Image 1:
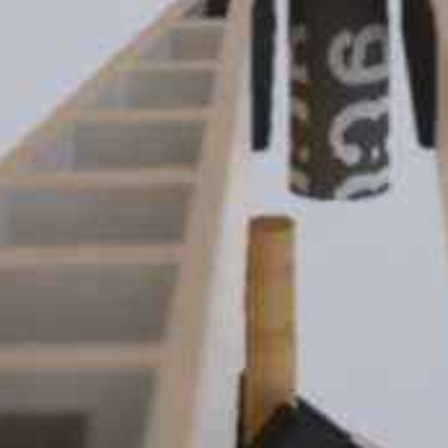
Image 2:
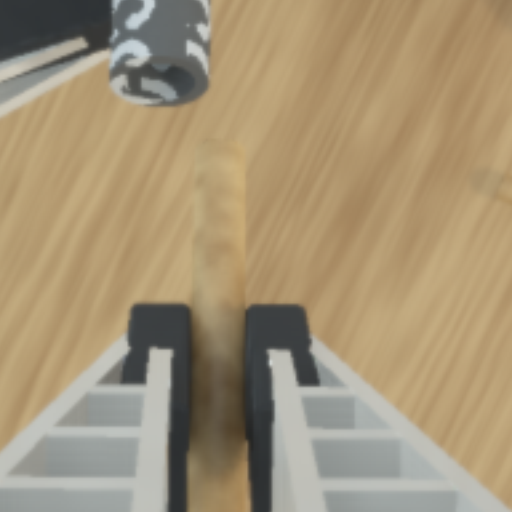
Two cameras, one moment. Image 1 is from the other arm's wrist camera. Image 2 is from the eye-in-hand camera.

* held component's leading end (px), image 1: (269, 221)
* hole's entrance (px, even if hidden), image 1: (339, 186)
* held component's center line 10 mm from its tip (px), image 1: (269, 315)
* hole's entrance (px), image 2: (159, 82)
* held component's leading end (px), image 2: (220, 149)
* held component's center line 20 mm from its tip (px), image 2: (218, 324)
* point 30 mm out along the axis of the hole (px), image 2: (150, 350)
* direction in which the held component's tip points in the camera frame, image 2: [-0.01, -0.85, 0.53]
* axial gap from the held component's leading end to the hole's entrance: 4.9 mm
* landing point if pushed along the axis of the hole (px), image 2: (220, 109)
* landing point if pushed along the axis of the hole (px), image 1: (269, 176)

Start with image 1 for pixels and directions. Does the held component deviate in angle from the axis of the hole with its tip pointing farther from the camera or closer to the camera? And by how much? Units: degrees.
0 deg

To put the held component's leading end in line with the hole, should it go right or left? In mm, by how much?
7.3 mm right

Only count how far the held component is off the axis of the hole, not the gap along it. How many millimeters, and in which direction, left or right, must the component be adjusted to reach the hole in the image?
7.3 mm, right

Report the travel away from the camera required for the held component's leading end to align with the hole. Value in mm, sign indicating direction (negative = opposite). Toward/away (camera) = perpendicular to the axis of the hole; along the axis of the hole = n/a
-4.5

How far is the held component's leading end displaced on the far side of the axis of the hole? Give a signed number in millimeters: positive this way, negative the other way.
+4.5

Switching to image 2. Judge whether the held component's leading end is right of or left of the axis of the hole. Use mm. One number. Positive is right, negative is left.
+6.6

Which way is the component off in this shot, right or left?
It's off to the right.
